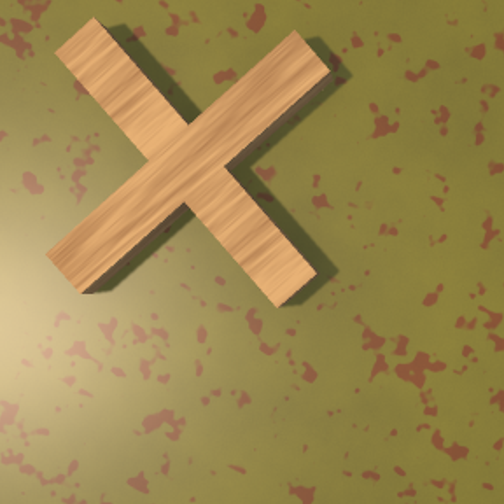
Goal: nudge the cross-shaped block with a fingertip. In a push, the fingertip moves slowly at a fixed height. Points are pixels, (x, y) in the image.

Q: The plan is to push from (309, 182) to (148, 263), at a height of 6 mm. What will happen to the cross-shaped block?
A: It slides, and turns clockwise by about 50° (seen from above).
